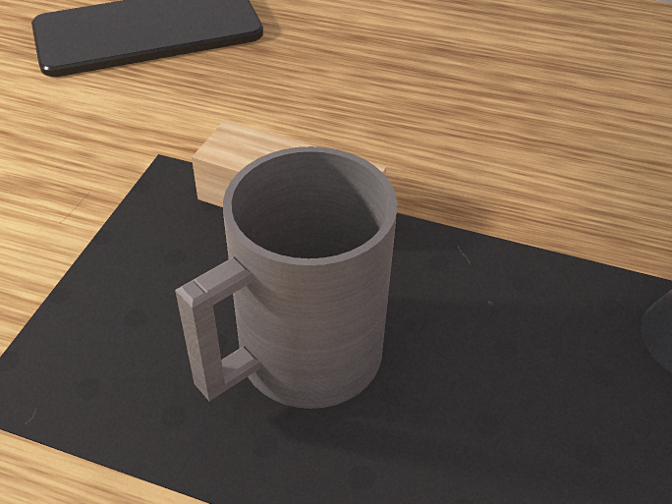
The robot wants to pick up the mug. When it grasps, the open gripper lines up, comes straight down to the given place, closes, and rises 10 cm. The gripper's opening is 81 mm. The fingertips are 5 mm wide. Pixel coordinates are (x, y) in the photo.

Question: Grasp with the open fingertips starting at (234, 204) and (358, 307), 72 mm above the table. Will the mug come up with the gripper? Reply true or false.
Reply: true
